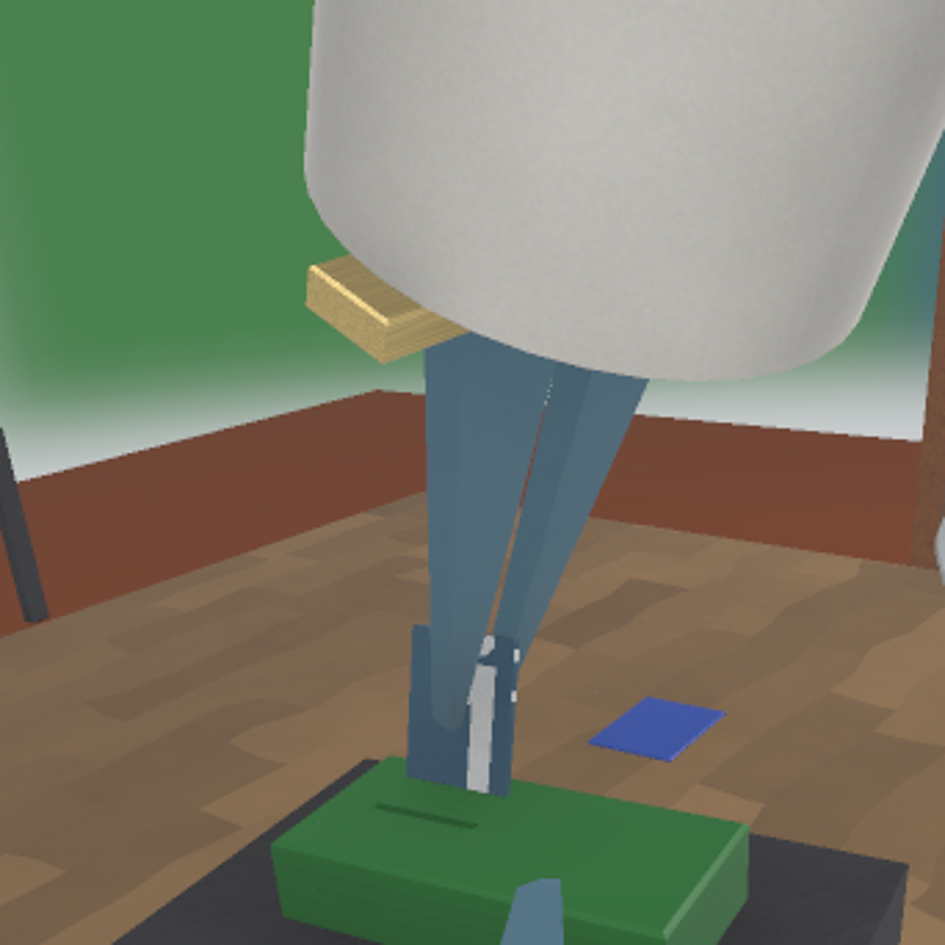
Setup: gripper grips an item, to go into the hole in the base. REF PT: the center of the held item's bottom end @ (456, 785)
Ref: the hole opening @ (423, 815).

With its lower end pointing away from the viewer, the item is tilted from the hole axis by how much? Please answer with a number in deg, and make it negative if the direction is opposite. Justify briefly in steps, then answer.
If it were straight, the item would be seen about 63° from end-on
It's seen about 75° from end-on
Its top leans 75 - 63 = 12° away from the viewer, so its lower end points toward the viewer
Answer: -12
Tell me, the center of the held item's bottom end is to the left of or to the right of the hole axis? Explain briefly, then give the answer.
Lower end at (456, 785), hole at (423, 815)
Gap along the axis ≈ 1.3 mm
Pushed straight in, it lands at (457, 791)
Its miss has a component of 36.1 px to the right
Scale that way ≈ 4.9 px/mm
Offset = 36.1 / 4.9 = 7.4 mm
Answer: right
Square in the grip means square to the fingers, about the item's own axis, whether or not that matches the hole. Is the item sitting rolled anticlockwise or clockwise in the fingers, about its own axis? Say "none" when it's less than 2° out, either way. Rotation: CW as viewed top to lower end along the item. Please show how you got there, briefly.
Across its lower end, its midline runs from (408, 775) to (507, 796)
Square in the fingers, that would run from (418, 773) to (497, 799)
So it's rolled about 15° anticlockwise
Answer: anticlockwise
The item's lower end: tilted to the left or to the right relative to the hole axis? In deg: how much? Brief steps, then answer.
Lower end at (456, 785)
10 mm back along its center line: (459, 738)
If it were straight, that would be at (453, 742)
The difference has a component of 7.0 px to the right
At about 4.9 px/mm, that's 7.0 / 4.9 = 1.4 mm
Its top leans asin(1.4 / 10) = 8° that way, so its lower end points to the left
Answer: left, 8°
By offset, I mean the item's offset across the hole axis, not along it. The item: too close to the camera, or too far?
Too far
